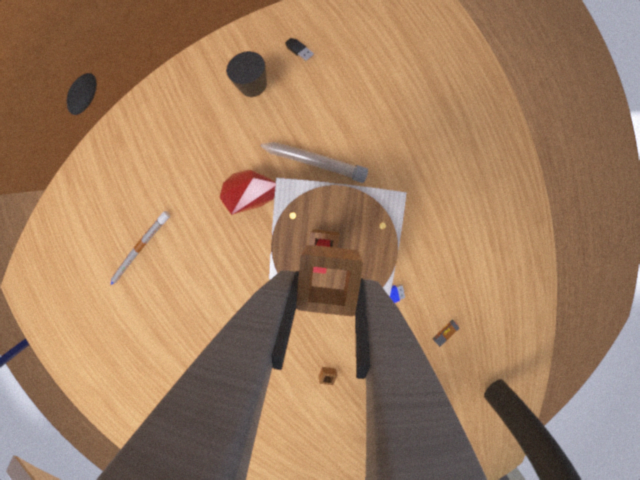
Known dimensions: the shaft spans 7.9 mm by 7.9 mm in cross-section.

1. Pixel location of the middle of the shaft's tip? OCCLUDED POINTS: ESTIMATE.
(318, 265)
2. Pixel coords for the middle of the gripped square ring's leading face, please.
(329, 272)
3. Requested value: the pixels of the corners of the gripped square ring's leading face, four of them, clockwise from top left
(305, 244), (359, 250), (352, 299), (301, 293)
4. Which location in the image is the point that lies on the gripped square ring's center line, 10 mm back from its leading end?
(328, 282)
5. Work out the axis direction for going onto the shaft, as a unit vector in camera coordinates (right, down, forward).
[0.07, -0.19, 0.98]
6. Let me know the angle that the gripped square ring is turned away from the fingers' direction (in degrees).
16.4°
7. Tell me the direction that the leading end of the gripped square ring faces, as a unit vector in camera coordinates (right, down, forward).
[0.06, -0.20, 0.98]
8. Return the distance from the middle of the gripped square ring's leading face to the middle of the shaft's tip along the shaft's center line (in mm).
32.6 mm
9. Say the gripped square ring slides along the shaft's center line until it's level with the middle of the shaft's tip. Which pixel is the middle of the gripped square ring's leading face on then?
(331, 251)
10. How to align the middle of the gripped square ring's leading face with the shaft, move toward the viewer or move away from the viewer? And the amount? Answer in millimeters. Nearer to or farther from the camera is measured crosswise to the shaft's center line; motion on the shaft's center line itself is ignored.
Away, 8.0 mm
